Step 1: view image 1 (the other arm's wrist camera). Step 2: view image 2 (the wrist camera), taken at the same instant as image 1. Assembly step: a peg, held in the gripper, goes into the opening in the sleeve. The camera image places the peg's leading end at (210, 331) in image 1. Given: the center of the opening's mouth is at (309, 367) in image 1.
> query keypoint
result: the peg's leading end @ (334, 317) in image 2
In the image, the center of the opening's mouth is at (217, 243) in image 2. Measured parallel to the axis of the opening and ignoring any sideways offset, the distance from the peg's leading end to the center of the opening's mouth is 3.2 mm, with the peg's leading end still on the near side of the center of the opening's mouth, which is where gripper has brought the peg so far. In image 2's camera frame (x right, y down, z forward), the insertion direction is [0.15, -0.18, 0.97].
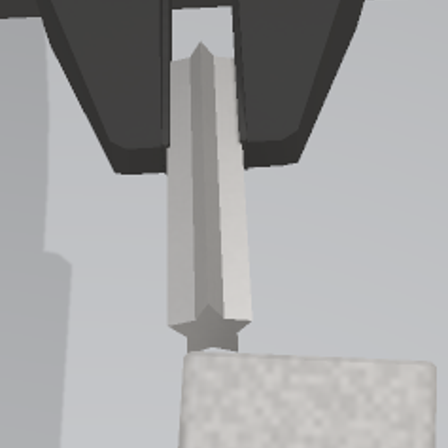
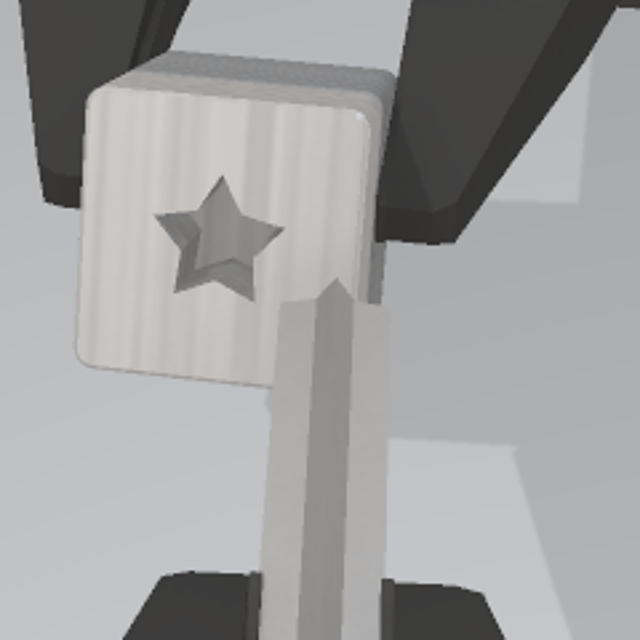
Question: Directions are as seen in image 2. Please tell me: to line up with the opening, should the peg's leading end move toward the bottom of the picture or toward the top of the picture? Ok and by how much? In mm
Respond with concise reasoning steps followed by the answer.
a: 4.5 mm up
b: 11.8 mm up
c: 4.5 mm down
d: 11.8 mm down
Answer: Tip at (334, 317), opening at (217, 243)
Gap along the axis ≈ 3.2 mm
Pushed straight in, it lands at (339, 306)
Its miss has a component of 59.4 px toward the bottom of the picture
Scale that way ≈ 13.18 px/mm
Offset = 59.4 / 13.18 = 4.5 mm
Answer: a
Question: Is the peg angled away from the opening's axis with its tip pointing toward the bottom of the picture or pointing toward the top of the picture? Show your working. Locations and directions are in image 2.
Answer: Tip at (334, 317)
20 mm back along its center line: (323, 543)
If it were straight, that would be at (295, 397)
The difference has a component of 160.4 px toward the bottom of the picture
At about 15.16 px/mm, that's 160.4 / 15.16 = 10.6 mm
Its back end leans asin(10.6 / 20) = 32° that way, so its tip points toward the top of the picture
Answer: up
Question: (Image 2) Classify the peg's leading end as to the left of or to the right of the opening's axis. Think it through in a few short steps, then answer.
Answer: Tip at (334, 317), opening at (217, 243)
Gap along the axis ≈ 3.2 mm
Pushed straight in, it lands at (339, 306)
Its miss has a component of 122.1 px right
Scale that way ≈ 13.38 px/mm
Offset = 122.1 / 13.38 = 9.1 mm
Answer: right
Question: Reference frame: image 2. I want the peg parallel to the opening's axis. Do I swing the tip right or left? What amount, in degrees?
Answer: right, 4°
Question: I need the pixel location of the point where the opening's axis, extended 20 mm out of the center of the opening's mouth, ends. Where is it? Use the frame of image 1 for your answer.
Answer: (318, 152)
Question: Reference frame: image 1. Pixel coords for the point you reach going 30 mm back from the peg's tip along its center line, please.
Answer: (204, 115)
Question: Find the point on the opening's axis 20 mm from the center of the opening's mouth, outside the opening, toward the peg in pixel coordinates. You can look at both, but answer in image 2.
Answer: (160, 309)
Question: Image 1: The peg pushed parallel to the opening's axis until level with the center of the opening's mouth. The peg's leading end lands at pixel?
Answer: (208, 366)
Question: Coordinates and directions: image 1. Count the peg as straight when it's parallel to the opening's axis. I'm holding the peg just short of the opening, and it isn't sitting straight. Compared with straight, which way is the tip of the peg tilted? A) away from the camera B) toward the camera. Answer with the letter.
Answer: B
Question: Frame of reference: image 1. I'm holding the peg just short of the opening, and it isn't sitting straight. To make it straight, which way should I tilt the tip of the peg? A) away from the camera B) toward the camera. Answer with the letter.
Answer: A
